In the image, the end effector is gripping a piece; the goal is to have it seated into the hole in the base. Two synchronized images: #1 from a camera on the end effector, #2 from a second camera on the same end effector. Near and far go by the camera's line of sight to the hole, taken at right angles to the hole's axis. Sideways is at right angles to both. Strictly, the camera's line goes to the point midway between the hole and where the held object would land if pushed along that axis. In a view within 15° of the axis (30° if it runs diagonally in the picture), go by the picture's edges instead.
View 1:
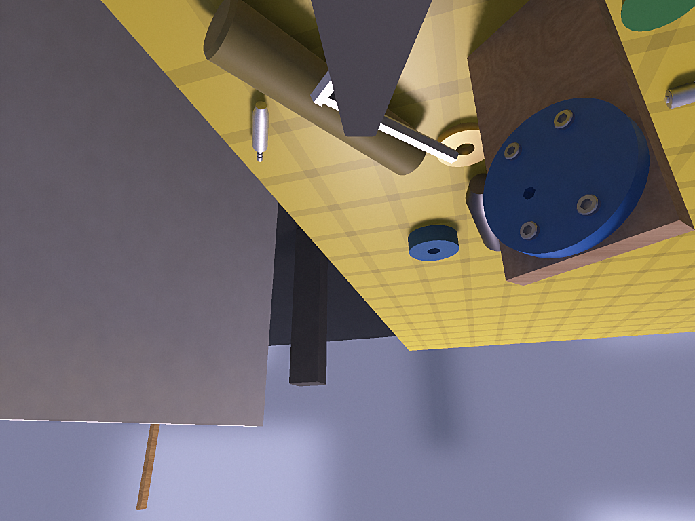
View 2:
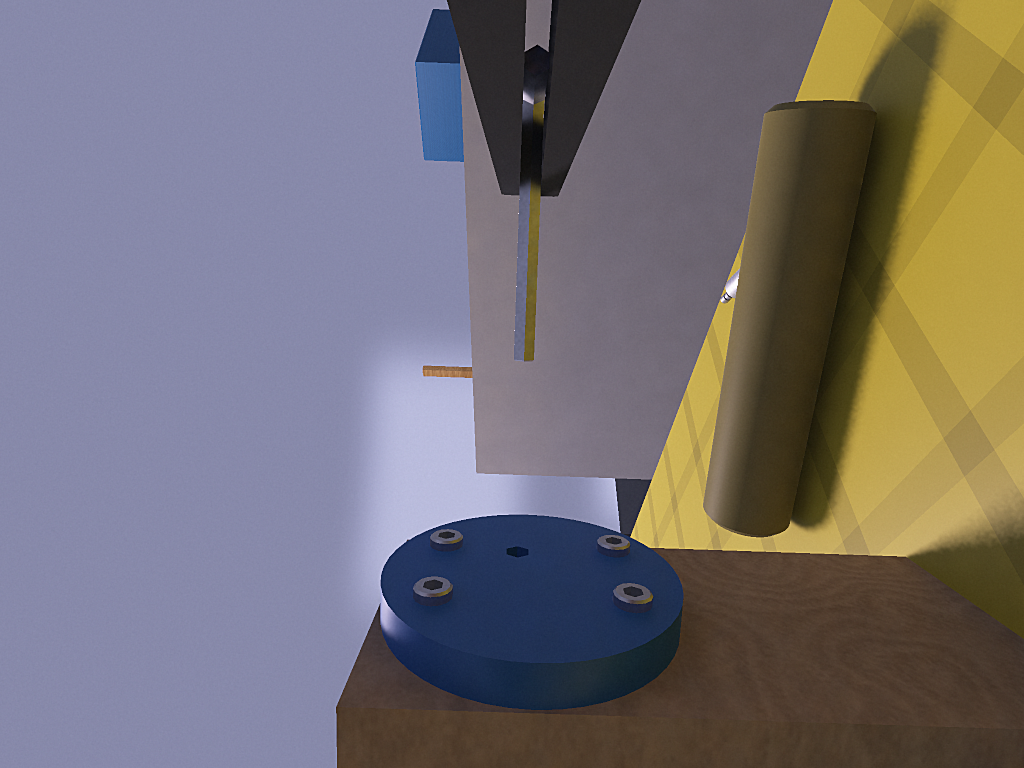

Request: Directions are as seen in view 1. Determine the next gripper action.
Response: It's lined up and straight, so slide it straight in.
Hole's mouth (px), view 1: (529, 193)
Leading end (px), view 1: (454, 157)
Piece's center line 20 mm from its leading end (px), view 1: (403, 132)
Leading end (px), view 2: (523, 360)
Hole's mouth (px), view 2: (517, 551)
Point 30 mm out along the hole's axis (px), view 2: (523, 402)
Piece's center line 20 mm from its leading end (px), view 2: (527, 250)
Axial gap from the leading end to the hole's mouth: 37.9 mm
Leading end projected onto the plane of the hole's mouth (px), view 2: (516, 551)
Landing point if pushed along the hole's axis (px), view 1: (529, 193)
